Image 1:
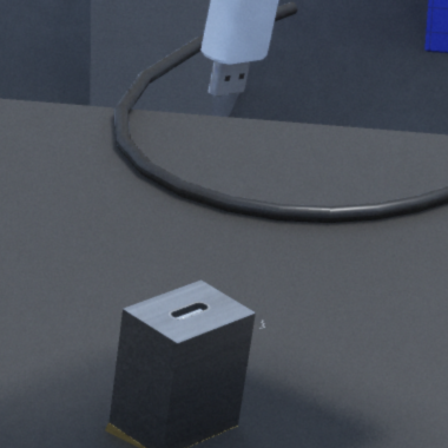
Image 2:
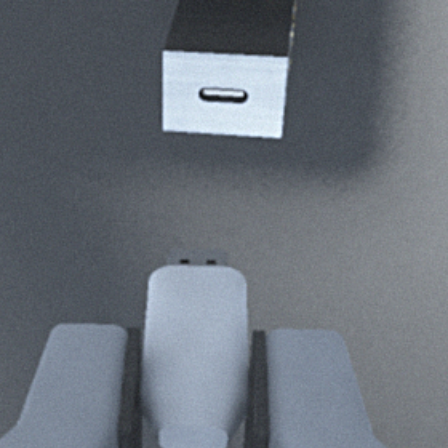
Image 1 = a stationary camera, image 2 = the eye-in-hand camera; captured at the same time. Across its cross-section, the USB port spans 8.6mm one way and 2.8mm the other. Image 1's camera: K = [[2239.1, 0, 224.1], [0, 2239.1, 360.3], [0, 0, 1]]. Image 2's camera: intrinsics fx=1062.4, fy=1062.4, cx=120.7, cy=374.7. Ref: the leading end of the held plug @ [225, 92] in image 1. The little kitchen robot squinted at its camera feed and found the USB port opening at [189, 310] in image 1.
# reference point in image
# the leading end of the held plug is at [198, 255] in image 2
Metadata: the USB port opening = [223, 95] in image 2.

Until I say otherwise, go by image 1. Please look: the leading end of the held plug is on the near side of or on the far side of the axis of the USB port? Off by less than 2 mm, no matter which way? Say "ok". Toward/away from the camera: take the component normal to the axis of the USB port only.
ok

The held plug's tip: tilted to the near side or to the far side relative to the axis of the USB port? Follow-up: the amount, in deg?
5° to the near side

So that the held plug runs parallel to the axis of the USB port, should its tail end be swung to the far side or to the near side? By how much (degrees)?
5° to the near side

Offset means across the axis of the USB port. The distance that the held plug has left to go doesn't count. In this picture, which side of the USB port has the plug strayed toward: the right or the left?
It has strayed toward the right.

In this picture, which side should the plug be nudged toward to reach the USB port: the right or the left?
It should be nudged toward the left.

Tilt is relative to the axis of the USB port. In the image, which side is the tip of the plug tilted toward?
Left

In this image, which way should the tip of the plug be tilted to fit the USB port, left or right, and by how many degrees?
Right, 3 degrees
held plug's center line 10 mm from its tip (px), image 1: [236, 39]
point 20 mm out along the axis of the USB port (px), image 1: [202, 216]
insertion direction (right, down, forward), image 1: [-0.13, 0.85, 0.51]
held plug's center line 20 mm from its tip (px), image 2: [195, 348]
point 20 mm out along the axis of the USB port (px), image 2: [210, 157]
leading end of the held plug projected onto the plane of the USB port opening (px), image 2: [229, 98]
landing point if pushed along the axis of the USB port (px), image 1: [195, 310]

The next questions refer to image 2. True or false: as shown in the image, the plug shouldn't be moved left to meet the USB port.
False

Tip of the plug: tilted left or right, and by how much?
Left by 6°

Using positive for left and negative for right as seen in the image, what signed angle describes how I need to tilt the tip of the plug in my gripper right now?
-6°
